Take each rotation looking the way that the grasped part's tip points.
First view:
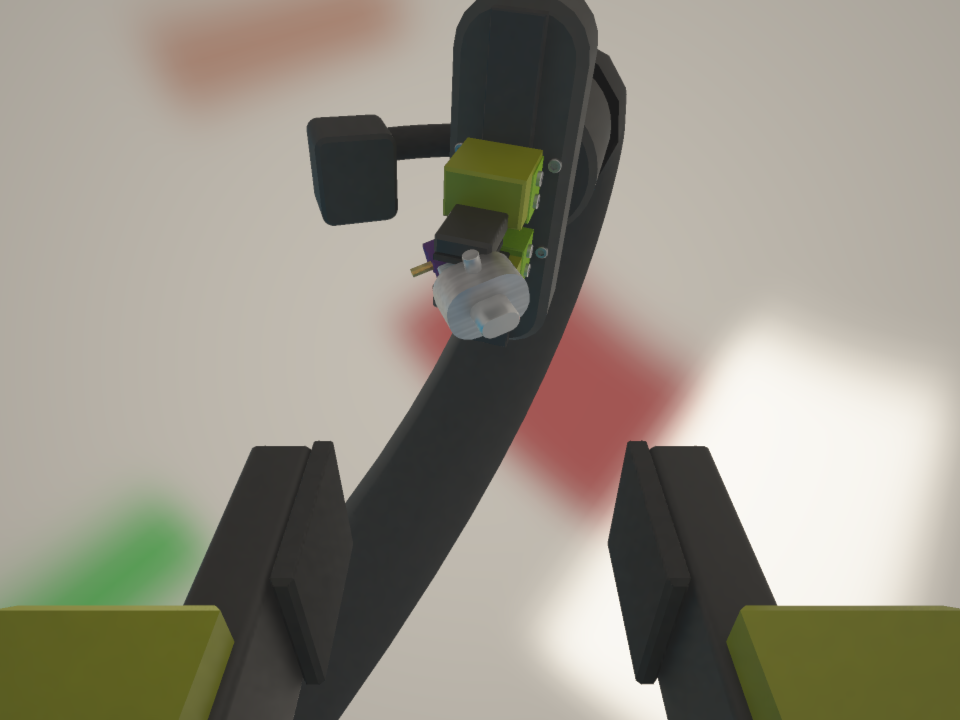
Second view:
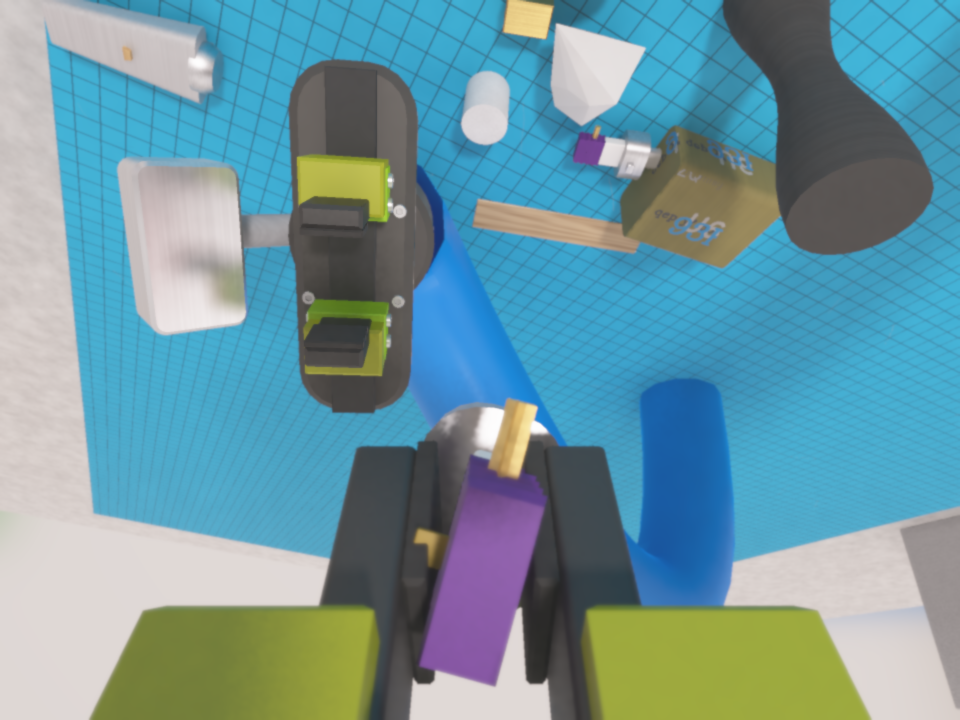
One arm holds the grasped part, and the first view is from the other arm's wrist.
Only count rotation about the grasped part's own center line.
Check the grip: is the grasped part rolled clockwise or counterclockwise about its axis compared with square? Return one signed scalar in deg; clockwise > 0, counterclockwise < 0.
15
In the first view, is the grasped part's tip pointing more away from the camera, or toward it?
toward
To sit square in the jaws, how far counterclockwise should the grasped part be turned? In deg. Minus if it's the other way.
15
